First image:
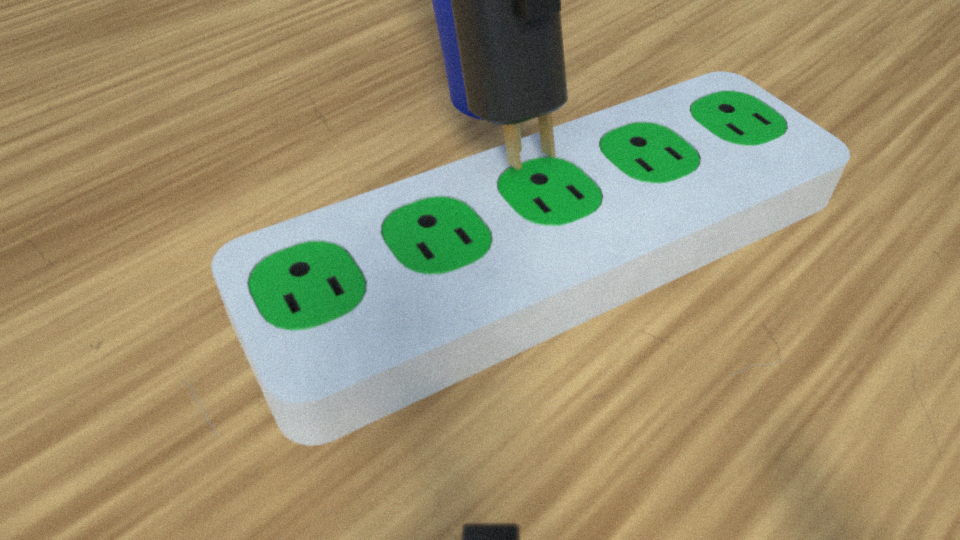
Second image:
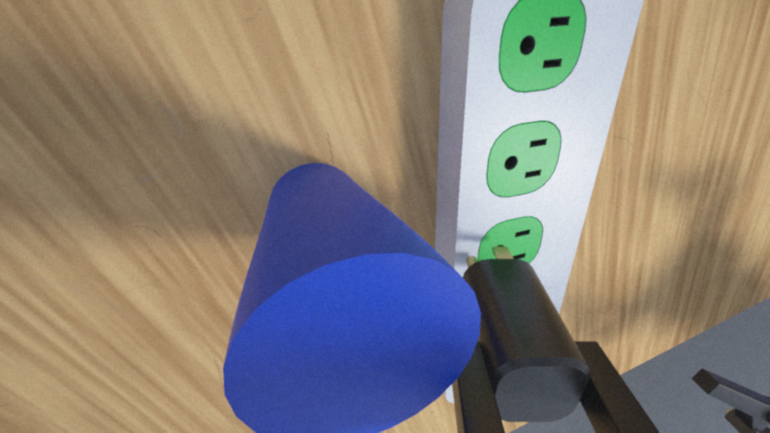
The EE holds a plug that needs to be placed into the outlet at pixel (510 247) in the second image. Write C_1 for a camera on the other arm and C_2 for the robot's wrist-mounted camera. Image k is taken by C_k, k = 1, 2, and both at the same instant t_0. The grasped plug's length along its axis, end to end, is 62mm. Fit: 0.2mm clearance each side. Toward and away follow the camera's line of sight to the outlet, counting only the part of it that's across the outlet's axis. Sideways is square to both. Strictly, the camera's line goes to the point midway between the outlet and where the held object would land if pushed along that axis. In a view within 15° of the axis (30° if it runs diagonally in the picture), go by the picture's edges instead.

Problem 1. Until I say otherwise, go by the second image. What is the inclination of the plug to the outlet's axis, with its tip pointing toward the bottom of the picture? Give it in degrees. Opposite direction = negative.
-13

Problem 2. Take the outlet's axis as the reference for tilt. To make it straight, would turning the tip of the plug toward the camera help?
Yes

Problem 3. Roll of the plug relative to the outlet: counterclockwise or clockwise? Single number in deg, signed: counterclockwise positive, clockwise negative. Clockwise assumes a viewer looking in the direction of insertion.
-2

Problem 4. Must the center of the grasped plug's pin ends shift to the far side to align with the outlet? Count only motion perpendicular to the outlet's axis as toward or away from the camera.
yes

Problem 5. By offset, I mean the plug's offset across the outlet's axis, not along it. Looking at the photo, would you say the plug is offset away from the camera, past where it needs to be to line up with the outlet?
No

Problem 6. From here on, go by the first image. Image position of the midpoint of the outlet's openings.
(549, 189)

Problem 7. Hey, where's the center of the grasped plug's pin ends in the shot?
(524, 156)

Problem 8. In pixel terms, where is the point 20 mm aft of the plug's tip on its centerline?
(516, 97)

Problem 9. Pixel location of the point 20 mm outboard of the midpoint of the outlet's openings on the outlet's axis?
(554, 137)

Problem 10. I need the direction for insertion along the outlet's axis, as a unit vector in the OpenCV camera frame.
[-0.01, 0.69, 0.72]

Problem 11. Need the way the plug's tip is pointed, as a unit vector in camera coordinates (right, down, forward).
[0.15, 0.84, 0.52]

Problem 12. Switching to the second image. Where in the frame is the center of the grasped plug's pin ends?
(484, 259)

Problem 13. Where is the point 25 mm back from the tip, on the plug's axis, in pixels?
(501, 301)

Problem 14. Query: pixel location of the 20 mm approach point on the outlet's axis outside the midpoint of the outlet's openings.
(540, 274)

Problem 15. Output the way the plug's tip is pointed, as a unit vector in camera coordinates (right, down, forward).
[0.00, -0.51, 0.86]

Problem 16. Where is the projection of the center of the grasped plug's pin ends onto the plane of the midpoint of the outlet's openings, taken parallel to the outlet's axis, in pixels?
(480, 255)

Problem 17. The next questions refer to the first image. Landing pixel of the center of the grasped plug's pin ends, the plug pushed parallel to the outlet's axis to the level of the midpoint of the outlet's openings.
(523, 164)
